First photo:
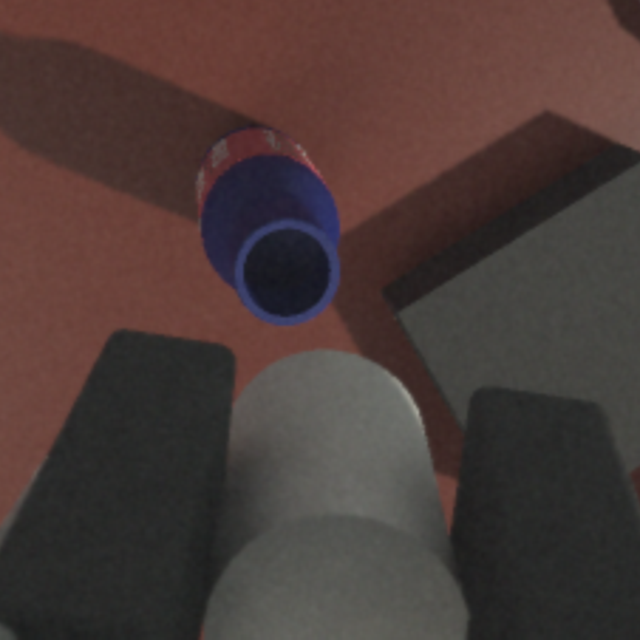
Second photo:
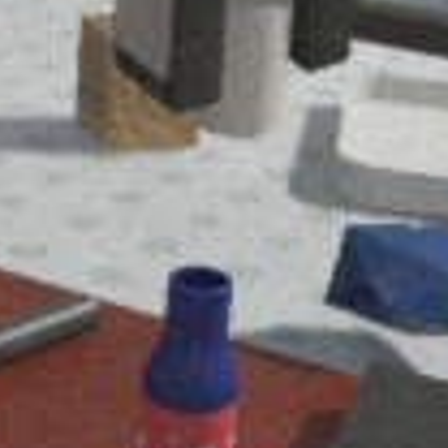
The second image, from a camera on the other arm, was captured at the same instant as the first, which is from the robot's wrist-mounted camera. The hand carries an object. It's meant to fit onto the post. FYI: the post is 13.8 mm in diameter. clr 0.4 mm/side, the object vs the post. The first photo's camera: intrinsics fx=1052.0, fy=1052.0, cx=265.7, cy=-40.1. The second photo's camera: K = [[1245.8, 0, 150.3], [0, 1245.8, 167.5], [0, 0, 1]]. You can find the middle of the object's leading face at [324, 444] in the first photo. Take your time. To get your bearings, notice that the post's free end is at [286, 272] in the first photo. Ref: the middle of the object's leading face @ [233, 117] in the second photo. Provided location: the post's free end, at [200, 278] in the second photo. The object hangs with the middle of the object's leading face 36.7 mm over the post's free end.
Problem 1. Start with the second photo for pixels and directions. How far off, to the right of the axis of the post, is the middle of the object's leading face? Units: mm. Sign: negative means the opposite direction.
3.3
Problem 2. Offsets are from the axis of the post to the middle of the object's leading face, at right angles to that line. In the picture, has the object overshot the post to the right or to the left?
It has overshot to the right.
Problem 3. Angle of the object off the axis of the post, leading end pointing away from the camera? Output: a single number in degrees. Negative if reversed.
8
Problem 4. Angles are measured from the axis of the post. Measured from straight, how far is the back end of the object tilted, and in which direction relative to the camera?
8°, toward the camera
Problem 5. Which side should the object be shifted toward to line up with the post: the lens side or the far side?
the far side
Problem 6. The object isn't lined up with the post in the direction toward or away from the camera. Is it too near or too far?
Too near
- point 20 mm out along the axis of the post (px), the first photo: [306, 326]
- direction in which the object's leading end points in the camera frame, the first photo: [0.02, -0.09, 1.00]
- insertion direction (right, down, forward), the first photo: [-0.09, 0.00, 1.00]
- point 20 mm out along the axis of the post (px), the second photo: [209, 188]
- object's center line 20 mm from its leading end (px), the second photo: [241, 21]
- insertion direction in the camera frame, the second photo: [-0.07, 0.94, 0.34]
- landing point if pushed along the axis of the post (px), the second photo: [216, 288]
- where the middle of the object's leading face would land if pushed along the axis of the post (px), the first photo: [284, 314]
